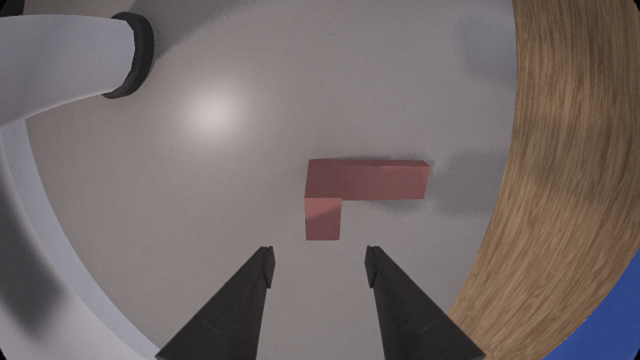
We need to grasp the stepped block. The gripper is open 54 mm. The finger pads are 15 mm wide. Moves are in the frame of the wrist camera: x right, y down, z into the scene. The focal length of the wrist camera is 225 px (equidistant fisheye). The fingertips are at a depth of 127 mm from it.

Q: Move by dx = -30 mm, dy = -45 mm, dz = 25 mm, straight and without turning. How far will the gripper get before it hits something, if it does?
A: About 29 mm

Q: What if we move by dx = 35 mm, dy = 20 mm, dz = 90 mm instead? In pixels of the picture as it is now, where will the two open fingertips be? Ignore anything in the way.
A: (327, 244) and (380, 243)

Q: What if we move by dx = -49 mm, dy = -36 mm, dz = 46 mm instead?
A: (226, 190) and (290, 190)

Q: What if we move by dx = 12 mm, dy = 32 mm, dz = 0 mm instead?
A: (295, 300) and (380, 298)

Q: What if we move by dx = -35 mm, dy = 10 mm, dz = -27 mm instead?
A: (203, 281) and (303, 290)
